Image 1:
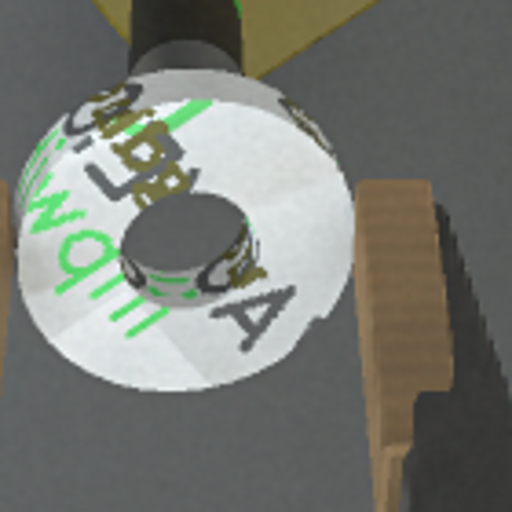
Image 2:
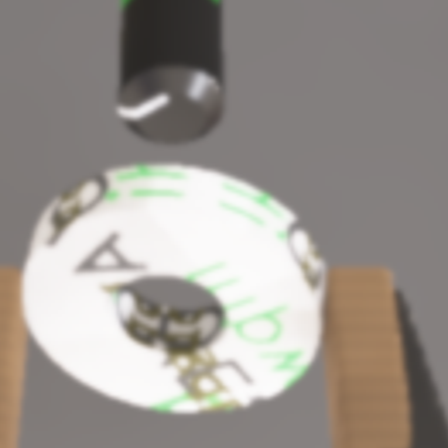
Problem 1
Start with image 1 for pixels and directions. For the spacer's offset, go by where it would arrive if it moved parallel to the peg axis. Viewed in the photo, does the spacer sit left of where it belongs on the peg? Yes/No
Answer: Yes
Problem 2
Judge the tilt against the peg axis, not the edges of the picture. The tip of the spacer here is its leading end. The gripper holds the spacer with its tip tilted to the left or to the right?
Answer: The tip is tilted to the left.
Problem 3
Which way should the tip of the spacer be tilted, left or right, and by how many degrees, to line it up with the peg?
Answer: Right, 8 degrees
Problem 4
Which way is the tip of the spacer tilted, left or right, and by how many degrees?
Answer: Left, 8 degrees
